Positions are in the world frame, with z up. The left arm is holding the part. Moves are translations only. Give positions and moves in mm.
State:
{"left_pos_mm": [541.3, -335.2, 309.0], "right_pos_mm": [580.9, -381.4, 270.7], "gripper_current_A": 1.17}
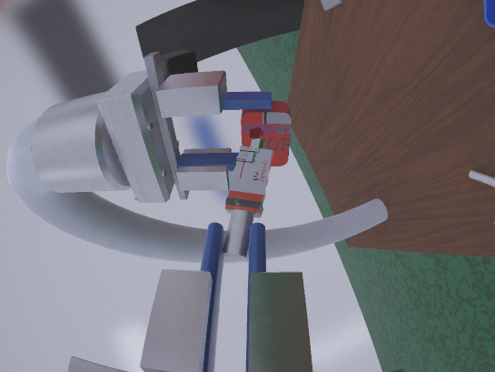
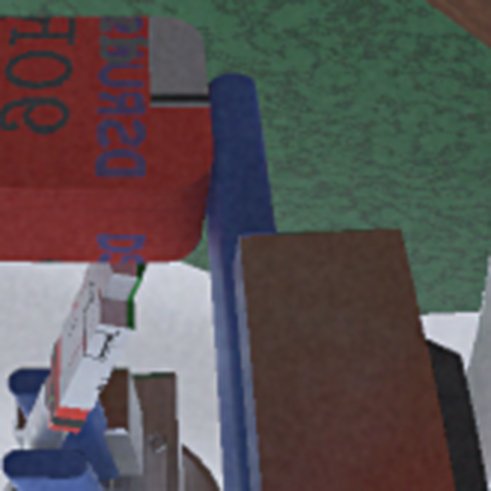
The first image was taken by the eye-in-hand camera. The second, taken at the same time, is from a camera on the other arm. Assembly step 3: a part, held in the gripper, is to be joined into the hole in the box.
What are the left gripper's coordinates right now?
[541.3, -335.2, 309.0]

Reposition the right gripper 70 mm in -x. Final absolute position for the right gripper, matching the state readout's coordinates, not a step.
[510.9, -381.4, 270.7]
